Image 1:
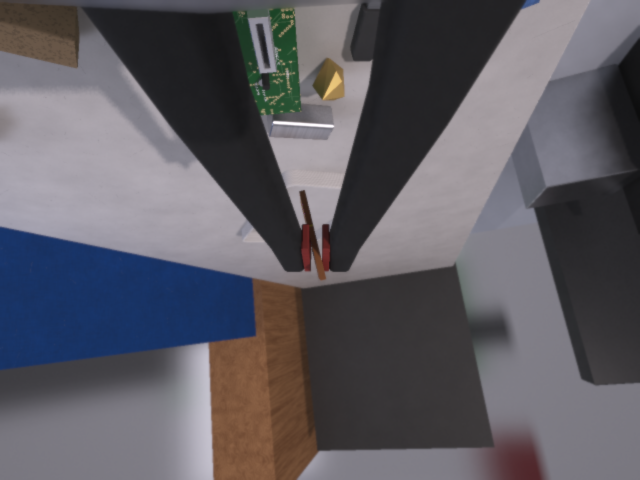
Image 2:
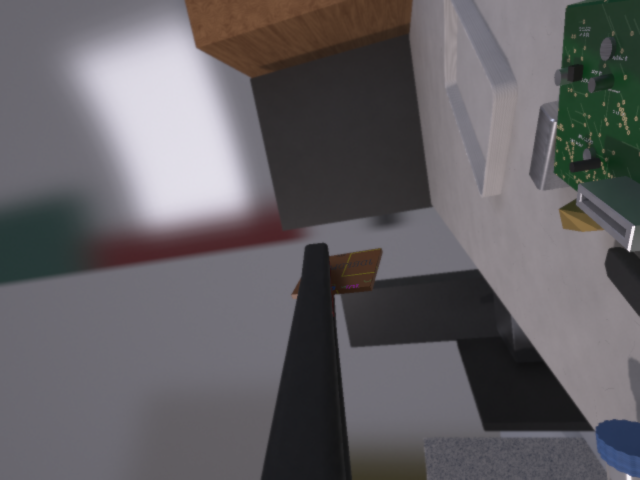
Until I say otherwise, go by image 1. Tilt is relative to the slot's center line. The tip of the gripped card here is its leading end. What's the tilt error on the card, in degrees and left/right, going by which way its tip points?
8° left
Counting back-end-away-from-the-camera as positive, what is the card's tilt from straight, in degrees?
9 degrees
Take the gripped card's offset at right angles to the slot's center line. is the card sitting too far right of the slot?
yes
